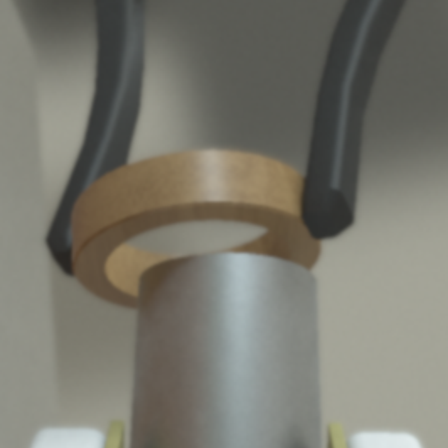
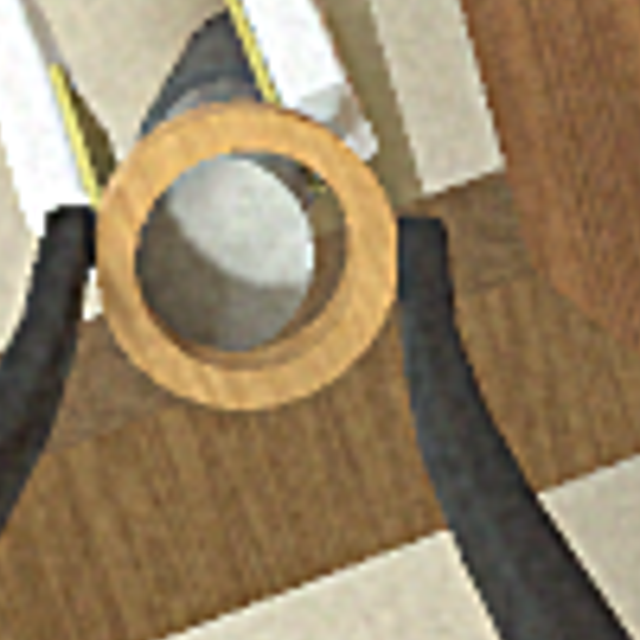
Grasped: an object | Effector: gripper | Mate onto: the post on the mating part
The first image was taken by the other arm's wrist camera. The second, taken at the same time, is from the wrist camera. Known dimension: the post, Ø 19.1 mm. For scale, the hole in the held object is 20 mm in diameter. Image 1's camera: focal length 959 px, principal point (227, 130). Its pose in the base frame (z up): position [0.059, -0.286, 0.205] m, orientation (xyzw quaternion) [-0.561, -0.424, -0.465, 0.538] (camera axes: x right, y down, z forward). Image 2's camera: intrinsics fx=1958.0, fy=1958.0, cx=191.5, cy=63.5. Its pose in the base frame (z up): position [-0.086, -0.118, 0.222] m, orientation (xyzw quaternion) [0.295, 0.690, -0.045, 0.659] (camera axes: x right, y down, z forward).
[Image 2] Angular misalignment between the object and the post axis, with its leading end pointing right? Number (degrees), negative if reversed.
-8
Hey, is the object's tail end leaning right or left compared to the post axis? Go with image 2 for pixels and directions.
Right
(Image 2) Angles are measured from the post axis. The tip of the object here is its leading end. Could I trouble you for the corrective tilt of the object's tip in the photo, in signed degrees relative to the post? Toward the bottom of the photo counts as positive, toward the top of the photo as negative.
+3°
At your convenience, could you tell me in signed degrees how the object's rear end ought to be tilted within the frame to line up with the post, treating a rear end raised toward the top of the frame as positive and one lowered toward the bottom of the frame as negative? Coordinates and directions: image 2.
+3°
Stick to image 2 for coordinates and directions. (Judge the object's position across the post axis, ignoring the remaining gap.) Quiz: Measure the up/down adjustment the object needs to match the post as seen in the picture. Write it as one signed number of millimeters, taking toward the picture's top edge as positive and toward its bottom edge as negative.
-1.4 mm
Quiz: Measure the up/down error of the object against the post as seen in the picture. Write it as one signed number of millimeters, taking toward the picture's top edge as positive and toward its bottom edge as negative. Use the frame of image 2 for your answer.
+1.4 mm
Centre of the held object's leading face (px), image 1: (198, 264)
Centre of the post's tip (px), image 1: (227, 283)
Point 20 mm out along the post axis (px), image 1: (230, 118)
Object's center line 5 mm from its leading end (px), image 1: (195, 223)
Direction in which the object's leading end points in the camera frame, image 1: [0.10, 0.84, -0.54]
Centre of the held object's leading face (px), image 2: (240, 245)
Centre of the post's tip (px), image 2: (209, 255)
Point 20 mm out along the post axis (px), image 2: (199, 303)
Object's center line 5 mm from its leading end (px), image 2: (246, 258)
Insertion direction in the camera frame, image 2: [0.05, -0.10, 0.99]
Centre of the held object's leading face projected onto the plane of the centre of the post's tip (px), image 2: (240, 241)
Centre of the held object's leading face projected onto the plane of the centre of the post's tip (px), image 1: (198, 283)
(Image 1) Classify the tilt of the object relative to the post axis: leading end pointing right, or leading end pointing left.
Right
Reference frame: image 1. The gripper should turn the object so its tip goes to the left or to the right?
So the tip goes to the left.
